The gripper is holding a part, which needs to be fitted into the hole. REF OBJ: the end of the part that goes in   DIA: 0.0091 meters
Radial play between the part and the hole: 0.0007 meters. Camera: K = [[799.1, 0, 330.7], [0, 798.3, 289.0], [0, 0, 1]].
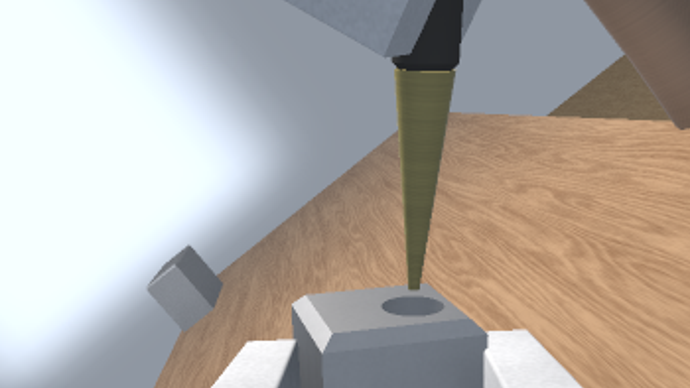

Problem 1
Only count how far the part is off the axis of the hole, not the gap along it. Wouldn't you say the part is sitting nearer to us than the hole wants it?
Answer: Yes
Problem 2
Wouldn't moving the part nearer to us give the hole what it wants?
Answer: No
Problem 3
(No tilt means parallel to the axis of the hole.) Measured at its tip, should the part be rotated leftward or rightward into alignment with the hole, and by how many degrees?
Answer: Rightward, 2°
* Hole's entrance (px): (412, 305)
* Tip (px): (413, 289)
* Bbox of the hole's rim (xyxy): [381, 296, 444, 316]
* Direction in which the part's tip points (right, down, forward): [-0.02, 0.95, 0.32]
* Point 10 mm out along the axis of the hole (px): (413, 247)
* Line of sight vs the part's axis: 71°
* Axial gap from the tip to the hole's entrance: 4.2 mm
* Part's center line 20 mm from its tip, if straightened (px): (414, 164)
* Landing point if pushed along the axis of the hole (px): (413, 313)
